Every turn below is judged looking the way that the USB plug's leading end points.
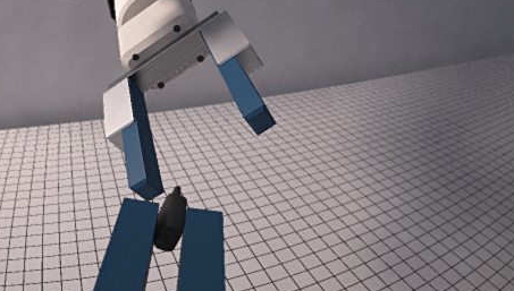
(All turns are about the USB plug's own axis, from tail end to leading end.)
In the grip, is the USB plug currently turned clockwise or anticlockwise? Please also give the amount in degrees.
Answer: clockwise, 15°

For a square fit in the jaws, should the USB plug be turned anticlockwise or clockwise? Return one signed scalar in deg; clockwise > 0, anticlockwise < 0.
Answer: -15
